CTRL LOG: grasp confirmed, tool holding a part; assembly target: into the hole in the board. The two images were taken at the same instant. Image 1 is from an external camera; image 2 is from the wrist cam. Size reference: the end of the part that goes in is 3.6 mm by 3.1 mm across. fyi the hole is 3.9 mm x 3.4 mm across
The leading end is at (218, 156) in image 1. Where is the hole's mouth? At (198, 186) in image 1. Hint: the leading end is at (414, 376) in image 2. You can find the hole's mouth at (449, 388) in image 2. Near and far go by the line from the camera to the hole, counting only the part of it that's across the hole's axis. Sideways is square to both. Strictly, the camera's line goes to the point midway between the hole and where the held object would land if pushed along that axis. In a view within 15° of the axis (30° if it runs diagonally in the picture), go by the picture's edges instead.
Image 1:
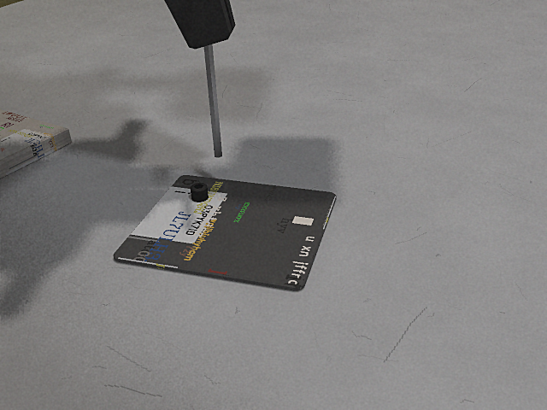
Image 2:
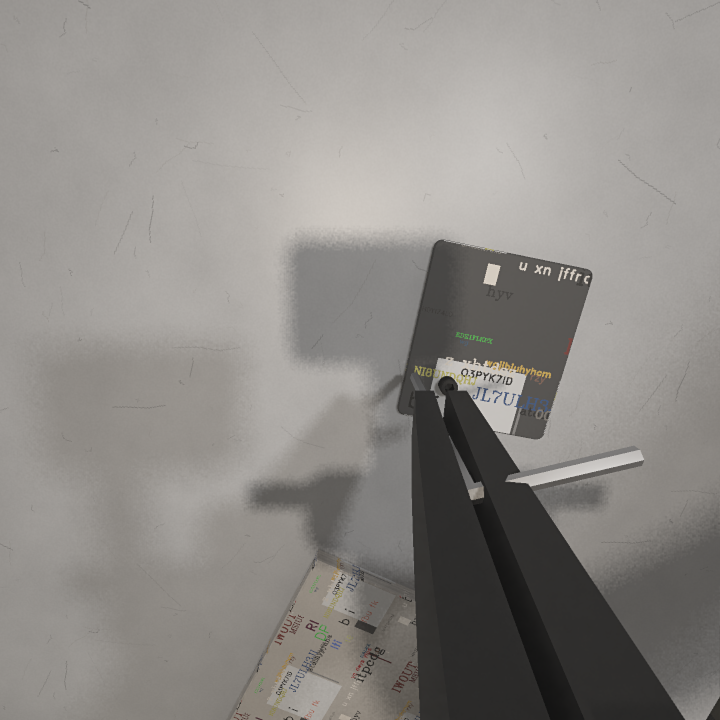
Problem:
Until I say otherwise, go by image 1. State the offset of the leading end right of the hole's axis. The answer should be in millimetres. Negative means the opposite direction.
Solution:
9.0
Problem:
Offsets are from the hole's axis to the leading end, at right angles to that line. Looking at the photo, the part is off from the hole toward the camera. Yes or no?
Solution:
No
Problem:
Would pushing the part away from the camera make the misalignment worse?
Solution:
Yes
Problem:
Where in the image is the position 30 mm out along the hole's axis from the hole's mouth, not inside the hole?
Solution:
(190, 115)
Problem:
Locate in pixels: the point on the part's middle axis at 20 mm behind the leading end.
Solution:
(214, 110)
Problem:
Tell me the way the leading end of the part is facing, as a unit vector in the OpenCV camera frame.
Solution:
[0.03, 0.85, 0.53]
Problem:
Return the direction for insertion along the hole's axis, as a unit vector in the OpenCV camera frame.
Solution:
[0.03, 0.85, 0.53]
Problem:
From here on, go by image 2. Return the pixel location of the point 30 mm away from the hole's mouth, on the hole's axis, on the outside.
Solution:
(468, 414)
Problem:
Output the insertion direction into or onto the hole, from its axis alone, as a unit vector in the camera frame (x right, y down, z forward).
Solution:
[0.00, -0.23, 0.97]
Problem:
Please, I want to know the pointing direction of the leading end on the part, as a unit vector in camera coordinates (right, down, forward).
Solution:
[0.00, -0.23, 0.97]
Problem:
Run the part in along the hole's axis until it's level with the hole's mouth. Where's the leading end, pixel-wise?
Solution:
(412, 372)
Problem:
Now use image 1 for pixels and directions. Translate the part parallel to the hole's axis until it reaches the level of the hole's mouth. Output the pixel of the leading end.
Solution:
(219, 169)
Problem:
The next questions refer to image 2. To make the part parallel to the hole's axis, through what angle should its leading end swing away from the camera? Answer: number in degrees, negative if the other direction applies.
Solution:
0.0
